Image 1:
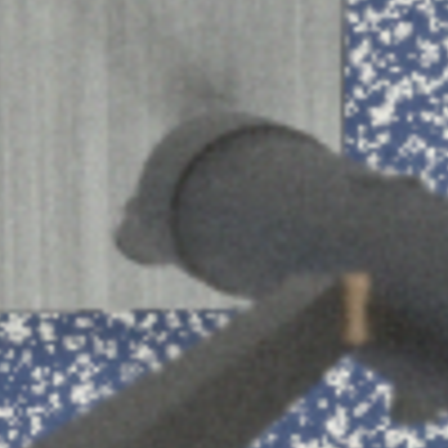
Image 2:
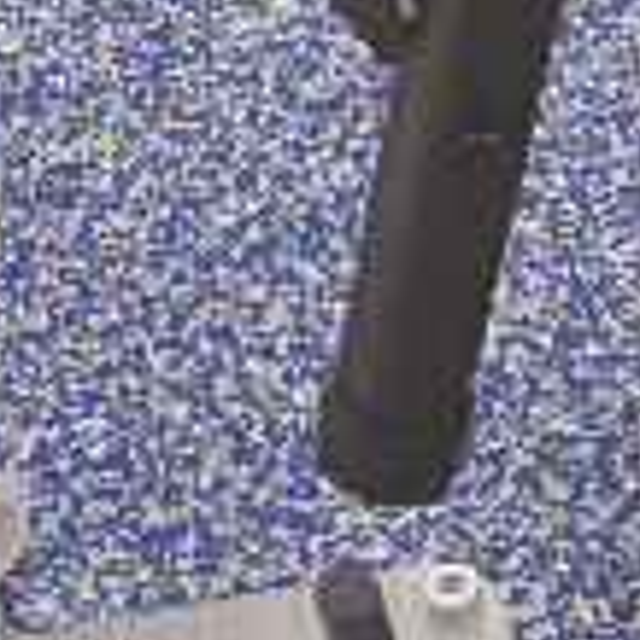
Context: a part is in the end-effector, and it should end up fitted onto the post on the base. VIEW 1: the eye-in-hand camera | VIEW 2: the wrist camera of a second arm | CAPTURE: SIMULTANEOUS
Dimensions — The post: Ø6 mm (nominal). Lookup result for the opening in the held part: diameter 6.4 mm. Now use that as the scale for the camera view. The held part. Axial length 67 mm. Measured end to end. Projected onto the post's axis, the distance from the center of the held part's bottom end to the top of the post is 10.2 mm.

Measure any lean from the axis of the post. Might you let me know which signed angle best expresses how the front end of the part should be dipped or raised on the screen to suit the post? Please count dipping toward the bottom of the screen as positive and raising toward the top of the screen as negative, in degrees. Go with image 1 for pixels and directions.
-2°
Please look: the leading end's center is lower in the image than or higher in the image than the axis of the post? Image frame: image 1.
Higher
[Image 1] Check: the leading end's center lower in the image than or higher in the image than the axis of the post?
Higher
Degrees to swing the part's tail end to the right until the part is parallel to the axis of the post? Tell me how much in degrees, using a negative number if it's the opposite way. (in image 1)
-20
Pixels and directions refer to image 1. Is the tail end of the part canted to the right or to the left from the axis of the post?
Right
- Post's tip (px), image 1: [154, 231]
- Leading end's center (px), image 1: [227, 194]
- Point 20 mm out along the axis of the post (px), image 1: [123, 297]
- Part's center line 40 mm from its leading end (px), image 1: [417, 285]
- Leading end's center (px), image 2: [385, 460]
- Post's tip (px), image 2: [346, 589]
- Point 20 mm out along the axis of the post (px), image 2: [299, 440]
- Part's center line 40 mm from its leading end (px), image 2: [468, 84]
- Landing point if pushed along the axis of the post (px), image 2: [406, 534]
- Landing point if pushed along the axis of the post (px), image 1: [237, 166]
